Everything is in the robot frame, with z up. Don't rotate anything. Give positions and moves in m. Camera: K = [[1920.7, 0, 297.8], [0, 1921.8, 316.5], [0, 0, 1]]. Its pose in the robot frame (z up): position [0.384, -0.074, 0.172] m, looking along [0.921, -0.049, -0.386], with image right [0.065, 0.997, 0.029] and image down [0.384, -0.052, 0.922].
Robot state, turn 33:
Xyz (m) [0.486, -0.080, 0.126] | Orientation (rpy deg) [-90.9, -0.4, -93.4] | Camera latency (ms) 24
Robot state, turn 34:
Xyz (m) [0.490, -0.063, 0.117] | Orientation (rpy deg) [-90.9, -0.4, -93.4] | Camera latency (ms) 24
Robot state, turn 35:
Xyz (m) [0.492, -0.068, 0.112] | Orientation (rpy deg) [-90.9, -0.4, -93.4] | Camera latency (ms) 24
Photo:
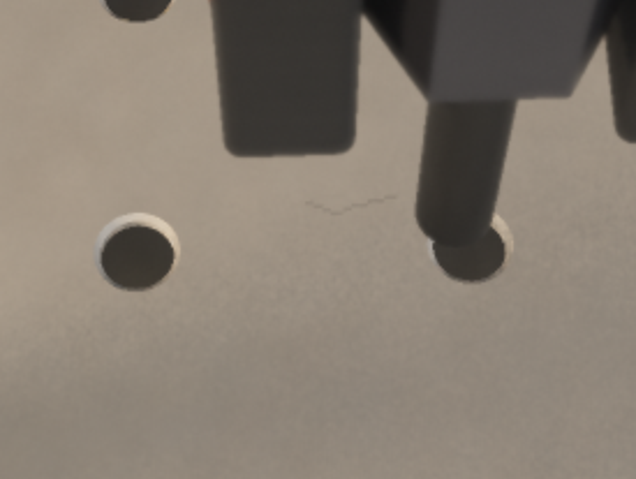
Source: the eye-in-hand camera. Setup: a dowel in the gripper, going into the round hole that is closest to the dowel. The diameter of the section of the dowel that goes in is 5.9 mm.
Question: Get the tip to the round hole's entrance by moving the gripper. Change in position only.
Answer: [0.022, 0.002, -0.007]
